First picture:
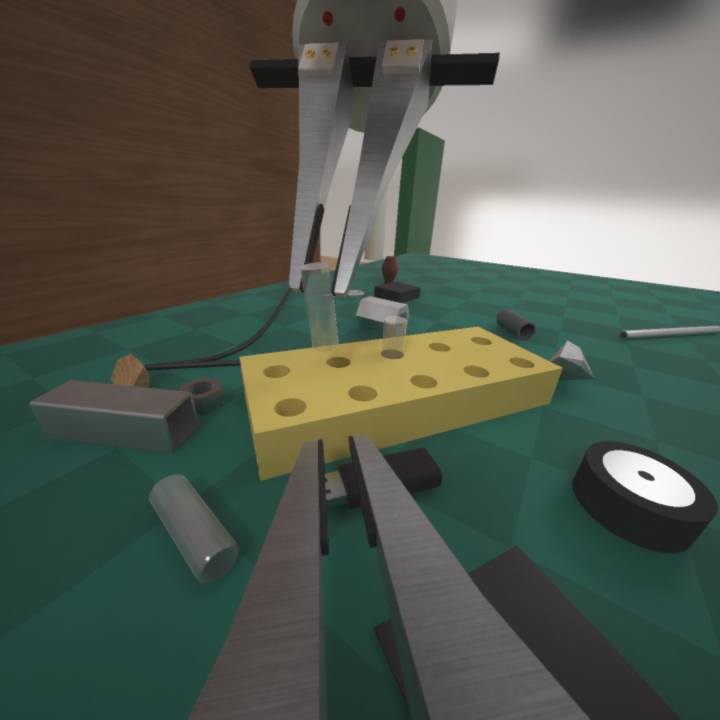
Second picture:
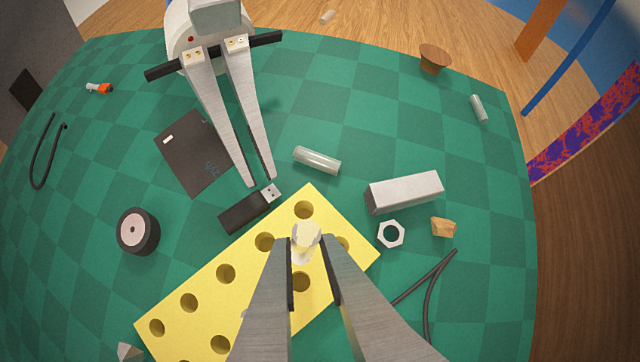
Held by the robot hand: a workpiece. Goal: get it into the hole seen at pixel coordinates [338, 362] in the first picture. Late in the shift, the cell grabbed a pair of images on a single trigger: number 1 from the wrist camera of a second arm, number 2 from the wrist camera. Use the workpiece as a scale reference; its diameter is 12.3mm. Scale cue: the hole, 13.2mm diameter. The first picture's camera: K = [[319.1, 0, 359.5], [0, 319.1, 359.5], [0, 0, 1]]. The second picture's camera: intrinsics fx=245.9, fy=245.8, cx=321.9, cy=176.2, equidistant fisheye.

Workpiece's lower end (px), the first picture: (325, 346)
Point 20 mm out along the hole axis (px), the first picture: (339, 326)
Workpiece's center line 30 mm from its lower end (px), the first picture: (317, 283)
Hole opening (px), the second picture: (299, 281)
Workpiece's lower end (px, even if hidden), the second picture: (300, 254)
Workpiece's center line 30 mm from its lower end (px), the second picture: (305, 238)
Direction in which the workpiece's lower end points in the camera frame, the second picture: [-0.15, 0.52, 0.84]
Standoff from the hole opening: 15 mm
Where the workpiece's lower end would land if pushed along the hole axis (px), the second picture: (300, 258)
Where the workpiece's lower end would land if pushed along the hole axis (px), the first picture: (326, 374)
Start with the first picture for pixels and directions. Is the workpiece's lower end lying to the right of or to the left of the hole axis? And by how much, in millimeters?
Left, 6 mm
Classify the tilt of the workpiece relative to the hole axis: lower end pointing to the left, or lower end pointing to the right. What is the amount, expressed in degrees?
Right, 6.6 deg
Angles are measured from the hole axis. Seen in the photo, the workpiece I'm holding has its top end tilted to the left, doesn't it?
Yes
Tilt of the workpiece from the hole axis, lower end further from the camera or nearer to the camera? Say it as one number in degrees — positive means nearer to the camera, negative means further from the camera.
-3.1
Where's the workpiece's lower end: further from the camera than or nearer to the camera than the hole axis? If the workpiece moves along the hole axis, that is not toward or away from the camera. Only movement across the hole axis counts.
Nearer
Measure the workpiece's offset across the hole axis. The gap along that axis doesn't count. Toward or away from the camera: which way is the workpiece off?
Toward the camera
